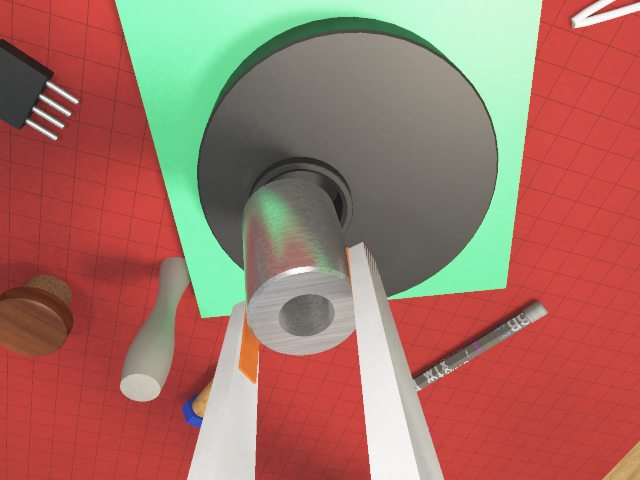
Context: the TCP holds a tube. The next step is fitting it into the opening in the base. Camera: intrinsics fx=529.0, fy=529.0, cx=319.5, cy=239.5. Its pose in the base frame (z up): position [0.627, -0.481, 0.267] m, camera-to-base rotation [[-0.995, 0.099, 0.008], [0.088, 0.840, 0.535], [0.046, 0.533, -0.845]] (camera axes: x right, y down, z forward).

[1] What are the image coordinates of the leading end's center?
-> [289, 219]
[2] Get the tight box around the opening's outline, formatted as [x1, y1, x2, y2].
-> [258, 173, 343, 247]
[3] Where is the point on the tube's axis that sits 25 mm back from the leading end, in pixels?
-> [295, 256]
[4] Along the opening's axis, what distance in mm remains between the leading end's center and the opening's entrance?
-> 22.9 mm
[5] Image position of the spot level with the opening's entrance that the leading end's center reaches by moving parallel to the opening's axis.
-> [289, 194]
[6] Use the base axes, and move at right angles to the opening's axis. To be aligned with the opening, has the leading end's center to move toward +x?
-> no
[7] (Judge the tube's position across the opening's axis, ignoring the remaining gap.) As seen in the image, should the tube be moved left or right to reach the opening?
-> Right
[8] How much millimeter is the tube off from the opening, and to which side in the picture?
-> 5.1 mm to the left
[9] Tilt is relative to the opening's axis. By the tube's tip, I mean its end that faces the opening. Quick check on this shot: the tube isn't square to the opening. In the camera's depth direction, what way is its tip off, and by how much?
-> Toward the camera, 3°
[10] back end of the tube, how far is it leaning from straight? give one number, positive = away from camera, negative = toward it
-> +3°
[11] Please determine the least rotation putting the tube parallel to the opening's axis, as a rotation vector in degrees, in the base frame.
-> [3, 5, 0]
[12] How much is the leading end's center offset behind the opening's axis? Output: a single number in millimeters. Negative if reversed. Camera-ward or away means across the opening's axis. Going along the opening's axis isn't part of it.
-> -9.0
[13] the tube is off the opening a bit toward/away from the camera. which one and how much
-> toward, 9.0 mm
